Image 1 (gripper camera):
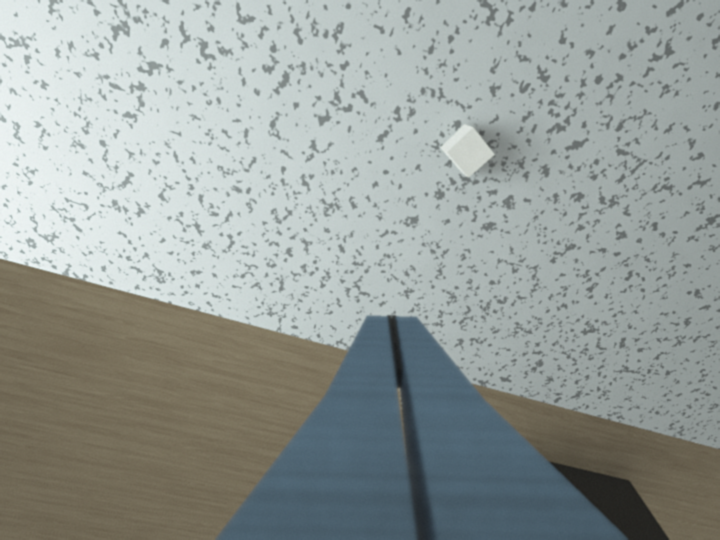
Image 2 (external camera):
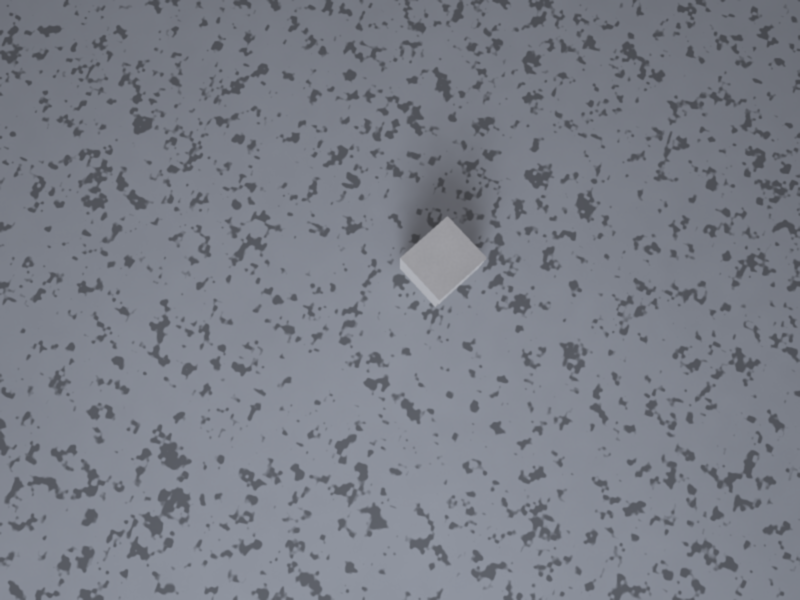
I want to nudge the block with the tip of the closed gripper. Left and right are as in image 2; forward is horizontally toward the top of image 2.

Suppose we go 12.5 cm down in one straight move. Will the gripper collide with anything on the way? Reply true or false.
false
